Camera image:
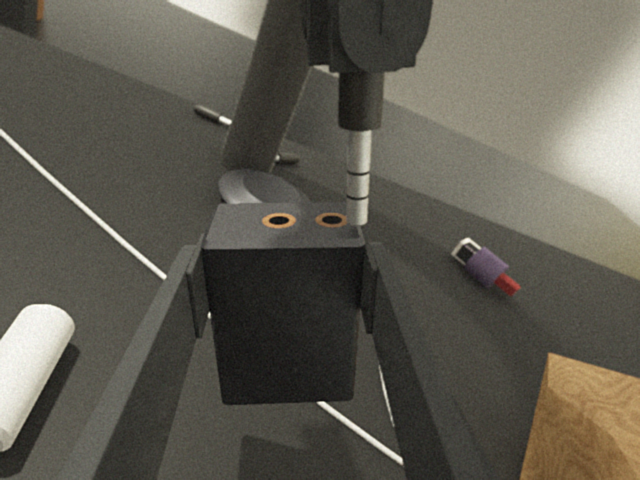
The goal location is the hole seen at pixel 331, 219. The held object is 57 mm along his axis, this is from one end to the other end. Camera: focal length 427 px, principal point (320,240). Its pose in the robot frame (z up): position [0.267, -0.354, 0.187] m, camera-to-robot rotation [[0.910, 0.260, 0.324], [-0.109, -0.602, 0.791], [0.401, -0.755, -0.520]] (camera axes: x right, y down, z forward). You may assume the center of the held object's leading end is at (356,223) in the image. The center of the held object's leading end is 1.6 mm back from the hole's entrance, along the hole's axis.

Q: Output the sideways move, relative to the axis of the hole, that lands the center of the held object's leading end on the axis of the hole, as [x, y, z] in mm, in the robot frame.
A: [-5.9, 6.0, -3.3]
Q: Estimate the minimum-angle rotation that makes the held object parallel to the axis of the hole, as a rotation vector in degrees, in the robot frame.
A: [0, 1, 0]
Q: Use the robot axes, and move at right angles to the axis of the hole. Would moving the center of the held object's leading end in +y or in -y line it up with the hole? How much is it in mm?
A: 6.0 mm +y
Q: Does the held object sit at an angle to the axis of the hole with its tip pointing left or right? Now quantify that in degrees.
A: 1° right
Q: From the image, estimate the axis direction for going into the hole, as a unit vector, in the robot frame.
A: [0.37, -0.15, -0.92]
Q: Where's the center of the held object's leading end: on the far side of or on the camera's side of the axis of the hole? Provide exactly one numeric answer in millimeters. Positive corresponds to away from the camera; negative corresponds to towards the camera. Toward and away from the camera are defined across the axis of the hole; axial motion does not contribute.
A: -4.7
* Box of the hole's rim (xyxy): [321, 215, 342, 224]
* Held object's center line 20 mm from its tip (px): (358,160)
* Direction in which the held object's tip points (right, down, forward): [0.01, 0.87, 0.49]
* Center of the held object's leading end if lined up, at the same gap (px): (332,215)
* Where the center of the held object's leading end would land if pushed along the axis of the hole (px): (356,227)
